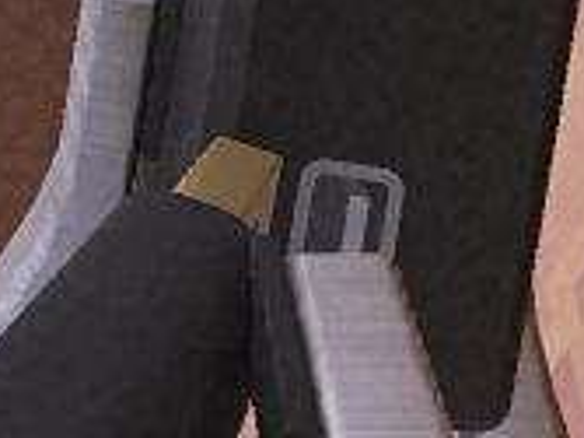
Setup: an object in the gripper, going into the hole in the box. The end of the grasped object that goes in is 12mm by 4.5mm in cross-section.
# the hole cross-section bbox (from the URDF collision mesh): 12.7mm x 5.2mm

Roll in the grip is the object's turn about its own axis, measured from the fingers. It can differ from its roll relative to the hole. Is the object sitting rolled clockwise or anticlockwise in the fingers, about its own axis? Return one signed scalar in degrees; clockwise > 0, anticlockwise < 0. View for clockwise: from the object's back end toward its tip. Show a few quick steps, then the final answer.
Across its tip, its midline runs from [201, 219] to [266, 243]
Square in the fingers, that would run from [201, 226] to [267, 236]
So it's rolled about 12° clockwise
So: +12
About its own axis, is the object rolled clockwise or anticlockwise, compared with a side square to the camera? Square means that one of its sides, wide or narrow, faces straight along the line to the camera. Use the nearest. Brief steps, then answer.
Across its tip, its midline runs from [201, 219] to [266, 243]
Square to the camera, that would run from [205, 209] to [262, 254]
So it's rolled about 21° anticlockwise
So: Anticlockwise
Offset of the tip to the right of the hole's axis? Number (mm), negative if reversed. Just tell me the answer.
-5.8
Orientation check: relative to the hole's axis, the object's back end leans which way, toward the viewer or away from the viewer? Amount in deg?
Toward, 10°
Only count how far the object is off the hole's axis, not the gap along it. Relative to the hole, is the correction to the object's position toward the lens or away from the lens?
Away from the lens
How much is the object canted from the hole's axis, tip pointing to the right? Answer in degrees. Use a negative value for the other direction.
+21
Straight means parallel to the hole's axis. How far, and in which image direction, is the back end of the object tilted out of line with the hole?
21° to the left
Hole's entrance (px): [338, 268]
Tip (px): [233, 231]
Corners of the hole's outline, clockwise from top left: [315, 172], [390, 183], [360, 365], [285, 354]
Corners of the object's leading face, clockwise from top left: [218, 133], [283, 155], [249, 331], [185, 305]
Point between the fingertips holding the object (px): [101, 310]
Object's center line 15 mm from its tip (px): [162, 338]
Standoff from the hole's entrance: 2.7 mm
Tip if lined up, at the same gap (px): [346, 288]
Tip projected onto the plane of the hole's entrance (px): [228, 213]
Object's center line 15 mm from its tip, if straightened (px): [268, 357]
